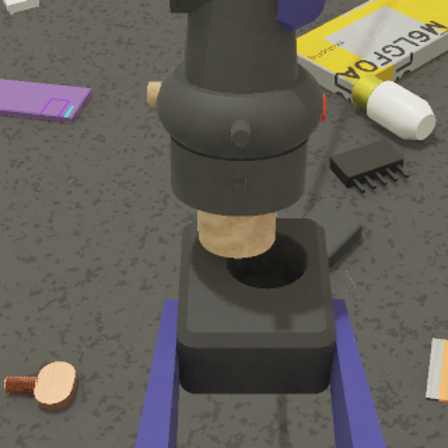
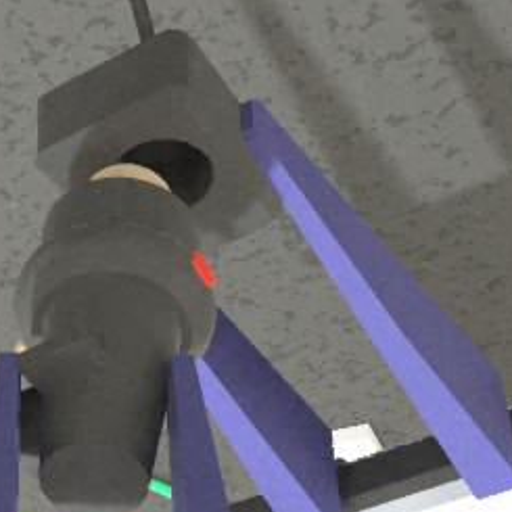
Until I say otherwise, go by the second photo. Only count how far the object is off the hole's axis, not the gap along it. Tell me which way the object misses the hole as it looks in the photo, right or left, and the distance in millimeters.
Left, 6.3 millimeters
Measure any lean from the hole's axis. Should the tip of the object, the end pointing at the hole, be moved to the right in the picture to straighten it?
No
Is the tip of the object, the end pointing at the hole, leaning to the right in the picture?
Yes
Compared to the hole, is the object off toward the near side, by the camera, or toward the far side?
Toward the far side, 1.4 mm.
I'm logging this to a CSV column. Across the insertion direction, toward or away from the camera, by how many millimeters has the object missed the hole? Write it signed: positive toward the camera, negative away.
-1.4
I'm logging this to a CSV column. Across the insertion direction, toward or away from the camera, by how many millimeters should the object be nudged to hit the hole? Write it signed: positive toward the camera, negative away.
1.4
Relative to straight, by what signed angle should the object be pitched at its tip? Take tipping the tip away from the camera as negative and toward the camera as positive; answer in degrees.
+10.2°
